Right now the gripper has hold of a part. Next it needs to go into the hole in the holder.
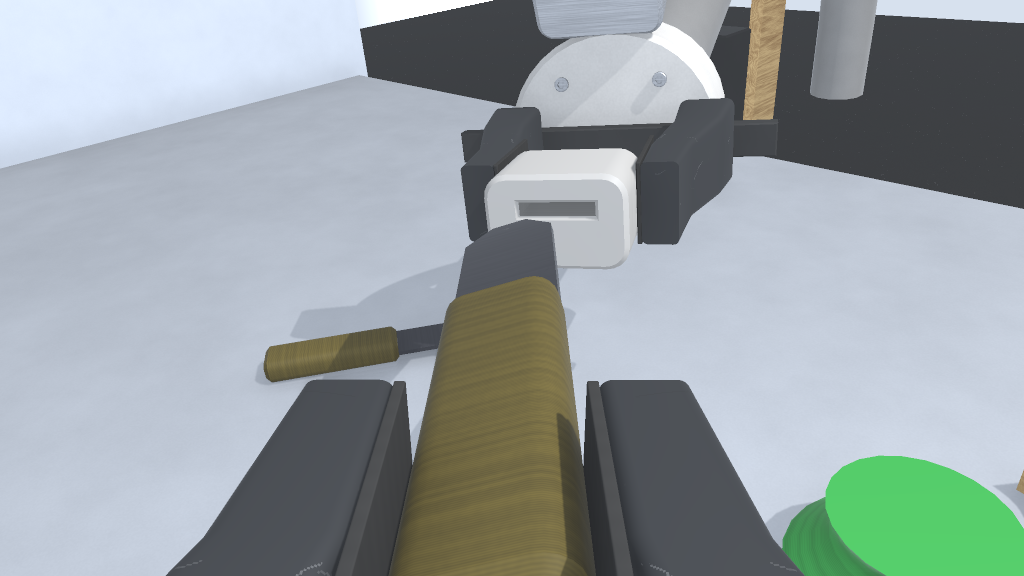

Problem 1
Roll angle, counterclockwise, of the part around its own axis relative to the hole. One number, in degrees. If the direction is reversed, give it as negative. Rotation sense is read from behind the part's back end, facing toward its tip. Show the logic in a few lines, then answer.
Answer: Across its tip, its midline runs from (493, 230) to (526, 220)
Matched to the hole, that would run from (492, 227) to (527, 224)
So it's rolled about 12° counterclockwise
Answer: 12
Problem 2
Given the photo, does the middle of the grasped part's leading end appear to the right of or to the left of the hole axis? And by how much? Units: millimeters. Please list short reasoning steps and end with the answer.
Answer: Tip at (509, 225), hole at (555, 210)
Gap along the axis ≈ 28.9 mm
Pushed straight in, it lands at (543, 185)
Its miss has a component of 12.6 px left
Scale that way ≈ 3.94 px/mm
Offset = 12.6 / 3.94 = 3.2 mm
Answer: 3.2 mm left
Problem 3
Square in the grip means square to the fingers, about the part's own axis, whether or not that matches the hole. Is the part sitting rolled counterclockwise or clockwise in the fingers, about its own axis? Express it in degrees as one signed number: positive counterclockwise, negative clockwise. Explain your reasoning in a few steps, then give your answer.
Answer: Across its tip, its midline runs from (493, 230) to (526, 220)
Square in the fingers, that would run from (492, 225) to (527, 225)
So it's rolled about 17° counterclockwise
Answer: 17
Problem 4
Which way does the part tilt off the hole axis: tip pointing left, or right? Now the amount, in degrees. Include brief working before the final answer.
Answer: Tip at (509, 225)
50 mm back along its center line: (504, 342)
If it were straight, that would be at (412, 339)
The difference has a component of 87.8 px right
At about 6.39 px/mm, that's 87.8 / 6.39 = 13.7 mm
Its back end leans asin(13.7 / 50) = 16° that way, so its tip points left
Answer: 16 deg left
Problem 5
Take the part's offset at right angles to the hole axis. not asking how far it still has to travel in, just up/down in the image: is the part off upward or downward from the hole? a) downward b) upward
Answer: b
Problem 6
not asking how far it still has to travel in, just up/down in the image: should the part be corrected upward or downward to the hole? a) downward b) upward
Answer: a
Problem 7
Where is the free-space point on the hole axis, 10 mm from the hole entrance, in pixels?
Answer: (545, 223)
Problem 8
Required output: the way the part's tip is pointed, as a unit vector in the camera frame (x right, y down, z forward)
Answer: [0.01, -0.42, 0.91]
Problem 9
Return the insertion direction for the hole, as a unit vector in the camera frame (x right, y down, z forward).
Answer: [0.29, -0.42, 0.86]
